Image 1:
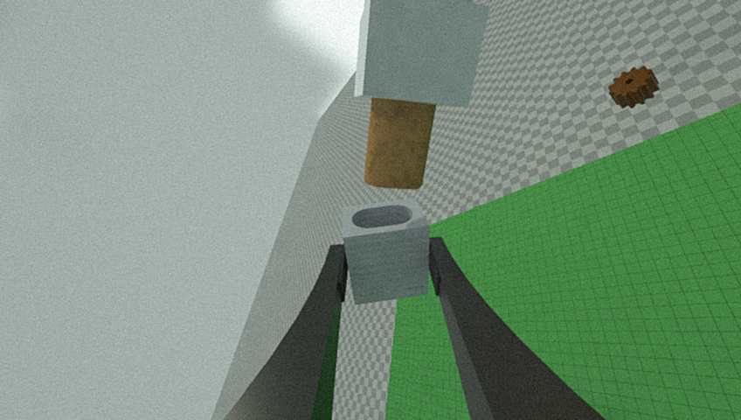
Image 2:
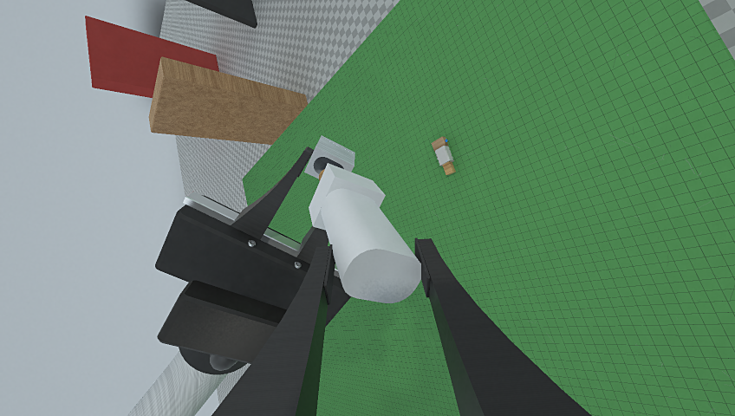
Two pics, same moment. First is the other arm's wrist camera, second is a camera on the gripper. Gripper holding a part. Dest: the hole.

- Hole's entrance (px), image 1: [382, 215]
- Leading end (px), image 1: [392, 184]
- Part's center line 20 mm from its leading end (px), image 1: [402, 110]
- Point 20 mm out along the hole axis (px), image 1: [377, 152]
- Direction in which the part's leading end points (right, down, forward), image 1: [-0.10, 0.93, 0.35]
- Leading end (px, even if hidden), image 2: [333, 178]
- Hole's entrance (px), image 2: [329, 169]
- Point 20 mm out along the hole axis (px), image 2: [325, 182]
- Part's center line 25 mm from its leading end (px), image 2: [342, 196]
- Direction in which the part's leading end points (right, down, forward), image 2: [-0.28, -0.42, 0.86]
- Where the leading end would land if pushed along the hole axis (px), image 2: [334, 172]
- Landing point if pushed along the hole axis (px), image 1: [394, 214]
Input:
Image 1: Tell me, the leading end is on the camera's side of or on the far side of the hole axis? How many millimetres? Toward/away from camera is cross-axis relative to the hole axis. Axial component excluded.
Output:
0 mm
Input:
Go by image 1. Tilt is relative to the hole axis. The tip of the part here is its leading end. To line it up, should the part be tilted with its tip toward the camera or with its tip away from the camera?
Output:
Tilt it 10° with its tip away from the camera.
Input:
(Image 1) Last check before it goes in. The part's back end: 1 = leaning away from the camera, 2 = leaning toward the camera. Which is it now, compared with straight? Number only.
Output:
1
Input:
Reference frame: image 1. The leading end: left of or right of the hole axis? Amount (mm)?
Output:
4 mm right
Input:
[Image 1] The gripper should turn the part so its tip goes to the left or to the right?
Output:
So the tip goes to the right.
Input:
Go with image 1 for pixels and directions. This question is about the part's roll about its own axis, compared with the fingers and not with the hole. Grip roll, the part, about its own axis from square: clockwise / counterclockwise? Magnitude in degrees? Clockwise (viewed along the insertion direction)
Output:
31° clockwise
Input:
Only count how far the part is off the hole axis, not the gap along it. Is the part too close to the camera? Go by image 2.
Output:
No.
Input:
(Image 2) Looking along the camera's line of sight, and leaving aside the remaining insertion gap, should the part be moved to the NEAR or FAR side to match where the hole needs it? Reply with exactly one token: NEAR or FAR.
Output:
NEAR
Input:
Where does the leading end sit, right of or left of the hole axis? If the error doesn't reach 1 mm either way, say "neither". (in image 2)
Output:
Right
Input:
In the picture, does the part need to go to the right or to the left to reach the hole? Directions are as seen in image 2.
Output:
It needs to go to the left.
